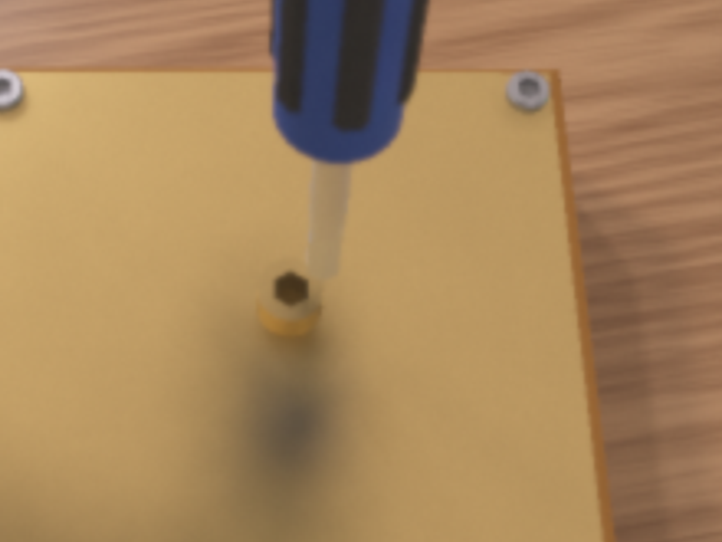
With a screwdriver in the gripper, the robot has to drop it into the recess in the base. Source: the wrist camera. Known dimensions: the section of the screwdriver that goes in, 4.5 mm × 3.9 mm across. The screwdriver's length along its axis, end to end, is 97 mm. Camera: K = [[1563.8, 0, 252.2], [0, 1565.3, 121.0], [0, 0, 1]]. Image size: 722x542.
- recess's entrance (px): (290, 288)
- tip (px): (322, 266)
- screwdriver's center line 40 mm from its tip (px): (341, 73)
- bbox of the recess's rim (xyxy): [273, 271, 308, 306]
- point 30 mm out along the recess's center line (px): (300, 182)
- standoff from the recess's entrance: 7 mm
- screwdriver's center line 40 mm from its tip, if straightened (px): (343, 107)
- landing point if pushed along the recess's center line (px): (319, 288)
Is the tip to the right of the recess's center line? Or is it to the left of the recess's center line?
right
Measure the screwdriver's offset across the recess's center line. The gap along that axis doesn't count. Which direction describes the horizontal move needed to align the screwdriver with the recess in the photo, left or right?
Left
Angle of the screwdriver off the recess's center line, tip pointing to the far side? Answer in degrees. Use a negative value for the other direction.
-6
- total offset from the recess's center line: 4 mm
